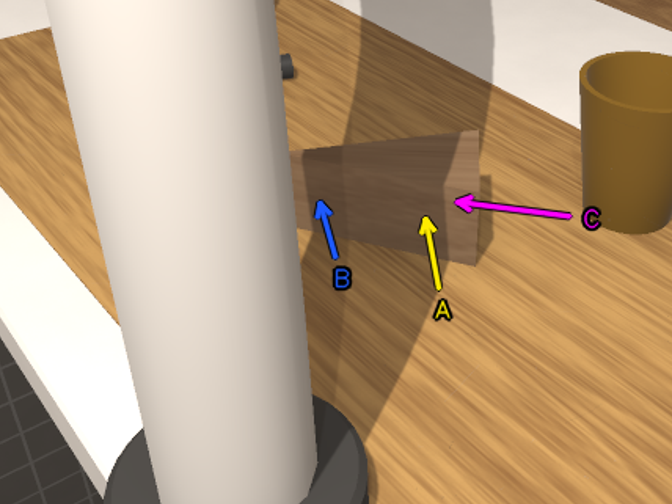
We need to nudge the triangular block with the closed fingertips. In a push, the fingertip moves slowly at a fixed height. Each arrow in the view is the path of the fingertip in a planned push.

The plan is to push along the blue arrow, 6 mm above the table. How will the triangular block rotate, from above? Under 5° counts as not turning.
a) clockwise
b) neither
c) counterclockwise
a
